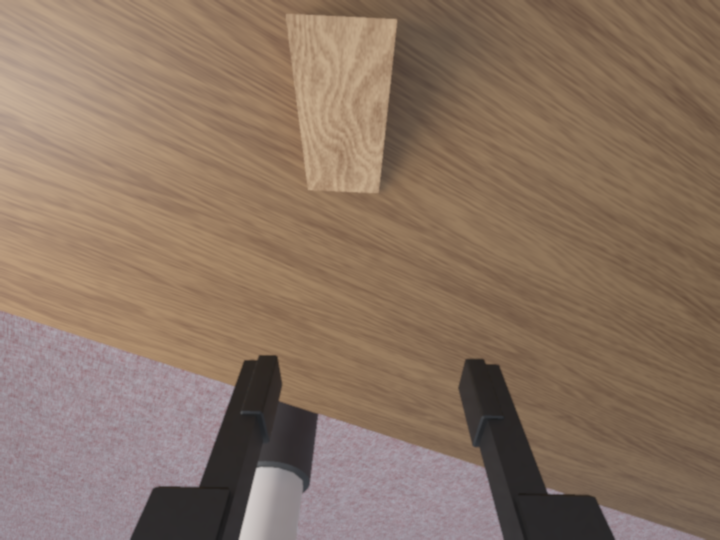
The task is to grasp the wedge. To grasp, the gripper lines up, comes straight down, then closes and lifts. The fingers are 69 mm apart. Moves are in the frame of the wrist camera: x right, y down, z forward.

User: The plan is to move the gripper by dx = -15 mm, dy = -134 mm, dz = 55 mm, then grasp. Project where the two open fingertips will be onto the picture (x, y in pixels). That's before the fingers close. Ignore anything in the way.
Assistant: [275, 91] and [405, 92]

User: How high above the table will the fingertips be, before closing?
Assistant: 20 mm

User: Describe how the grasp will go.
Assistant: It's held firmly, and lifts cleanly.

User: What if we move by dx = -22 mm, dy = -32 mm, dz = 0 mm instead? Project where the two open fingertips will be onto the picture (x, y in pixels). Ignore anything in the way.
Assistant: [223, 286] and [404, 289]

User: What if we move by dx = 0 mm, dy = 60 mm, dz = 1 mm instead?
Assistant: [281, 524] and [460, 528]

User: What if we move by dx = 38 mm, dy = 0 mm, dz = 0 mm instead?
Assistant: [379, 370] and [560, 373]

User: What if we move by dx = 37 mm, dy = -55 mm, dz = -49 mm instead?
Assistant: [388, 201] and [665, 205]
